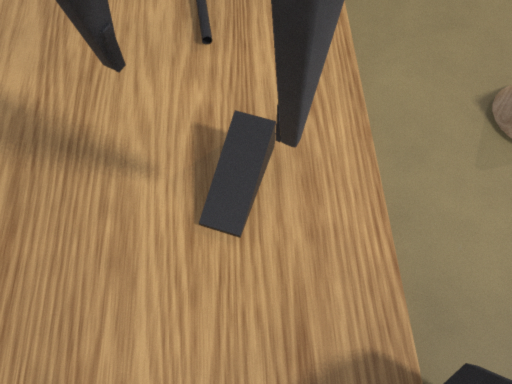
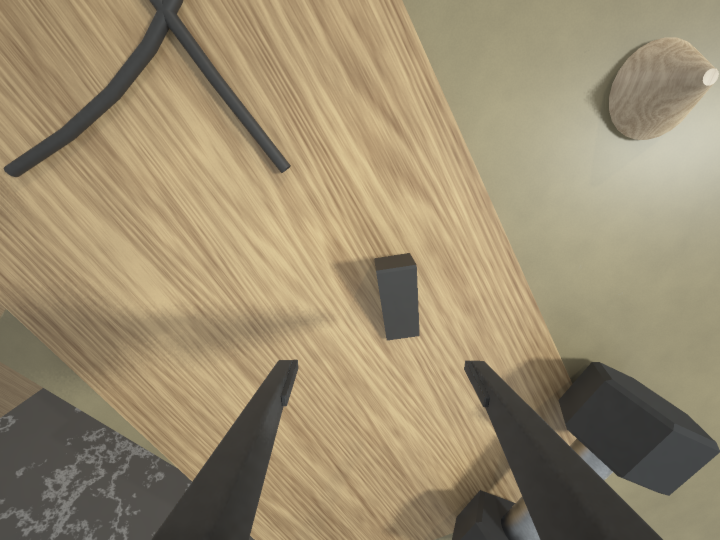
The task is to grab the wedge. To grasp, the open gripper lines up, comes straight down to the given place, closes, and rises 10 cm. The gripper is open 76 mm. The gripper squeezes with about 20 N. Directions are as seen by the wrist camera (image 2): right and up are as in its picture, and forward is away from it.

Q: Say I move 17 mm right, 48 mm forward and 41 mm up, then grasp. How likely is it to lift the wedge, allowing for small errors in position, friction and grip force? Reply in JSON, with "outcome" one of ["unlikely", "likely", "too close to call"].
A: {"outcome": "likely"}

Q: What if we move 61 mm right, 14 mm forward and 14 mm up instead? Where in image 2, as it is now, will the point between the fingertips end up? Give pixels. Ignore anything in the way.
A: [500, 328]

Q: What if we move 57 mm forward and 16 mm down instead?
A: [375, 361]

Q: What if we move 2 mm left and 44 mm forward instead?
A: [372, 341]

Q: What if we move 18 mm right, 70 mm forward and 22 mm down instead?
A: [400, 364]

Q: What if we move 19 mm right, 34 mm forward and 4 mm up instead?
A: [411, 338]

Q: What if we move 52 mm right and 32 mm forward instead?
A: [469, 346]

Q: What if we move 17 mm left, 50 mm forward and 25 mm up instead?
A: [348, 298]

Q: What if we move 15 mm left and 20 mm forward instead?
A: [350, 352]
